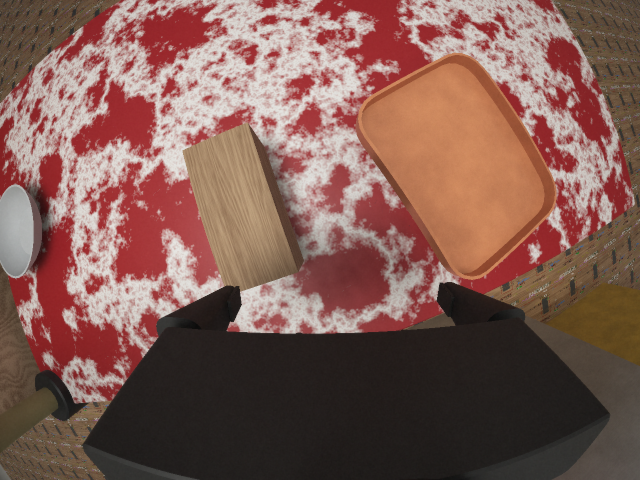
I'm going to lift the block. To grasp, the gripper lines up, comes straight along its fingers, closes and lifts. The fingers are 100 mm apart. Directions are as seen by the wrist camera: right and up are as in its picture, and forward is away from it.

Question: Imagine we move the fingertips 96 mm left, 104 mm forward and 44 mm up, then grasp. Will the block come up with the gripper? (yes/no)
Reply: no
